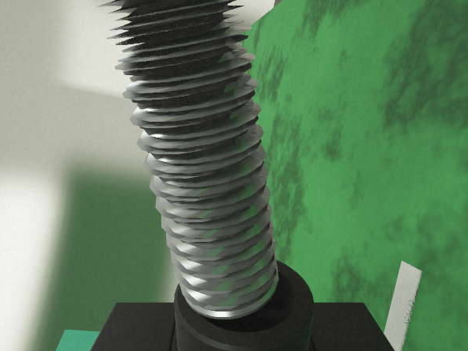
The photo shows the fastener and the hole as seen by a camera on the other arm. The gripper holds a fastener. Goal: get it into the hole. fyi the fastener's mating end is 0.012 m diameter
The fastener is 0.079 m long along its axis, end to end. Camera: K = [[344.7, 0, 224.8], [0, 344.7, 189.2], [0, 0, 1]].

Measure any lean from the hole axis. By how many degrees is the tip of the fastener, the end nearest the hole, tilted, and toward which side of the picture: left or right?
8.7° to the right
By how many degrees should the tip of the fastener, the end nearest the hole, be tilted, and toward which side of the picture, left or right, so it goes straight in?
8.7° to the left
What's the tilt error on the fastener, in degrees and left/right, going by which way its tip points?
8.7° right
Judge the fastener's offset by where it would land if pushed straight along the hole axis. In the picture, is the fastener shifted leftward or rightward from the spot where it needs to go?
It's shifted leftward.
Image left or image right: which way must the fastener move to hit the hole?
Image right
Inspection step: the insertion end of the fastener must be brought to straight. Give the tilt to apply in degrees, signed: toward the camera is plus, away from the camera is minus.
4.4°
